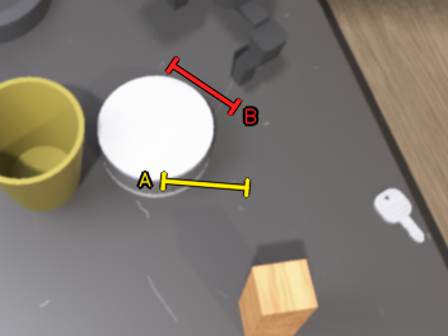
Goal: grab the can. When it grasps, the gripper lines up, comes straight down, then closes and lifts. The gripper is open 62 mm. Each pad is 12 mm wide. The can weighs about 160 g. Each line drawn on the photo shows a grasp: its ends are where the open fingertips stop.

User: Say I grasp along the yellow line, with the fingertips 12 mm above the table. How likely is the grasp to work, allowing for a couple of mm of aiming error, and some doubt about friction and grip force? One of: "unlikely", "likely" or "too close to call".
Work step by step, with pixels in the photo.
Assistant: Open fingertips: [163, 181] and [246, 187]
Way in: a finger hits the can at [161, 175].
Answer: unlikely
